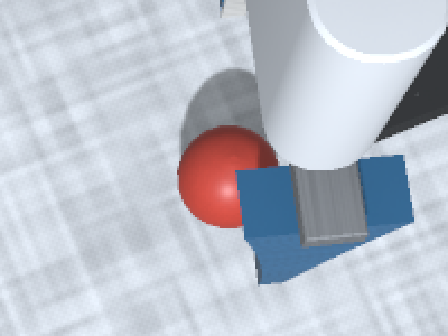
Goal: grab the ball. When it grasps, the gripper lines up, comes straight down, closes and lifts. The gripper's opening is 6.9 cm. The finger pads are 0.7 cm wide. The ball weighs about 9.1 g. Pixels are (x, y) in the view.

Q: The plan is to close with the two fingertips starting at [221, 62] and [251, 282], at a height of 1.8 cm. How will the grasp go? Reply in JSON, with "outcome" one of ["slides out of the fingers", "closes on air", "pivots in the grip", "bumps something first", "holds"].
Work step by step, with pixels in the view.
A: Way in: clear.
The fingers overlap it by 1.3 cm from their tips.
Width at the pads: 2.9 cm
Once gripped, the pads press on it about 10° from head-on.
Weight: about 9.1 g
Center of mass: [228, 177], 0.2 cm horizontally from the middle of where it's gripped
The pads can hold that.
Answer: {"outcome": "holds"}
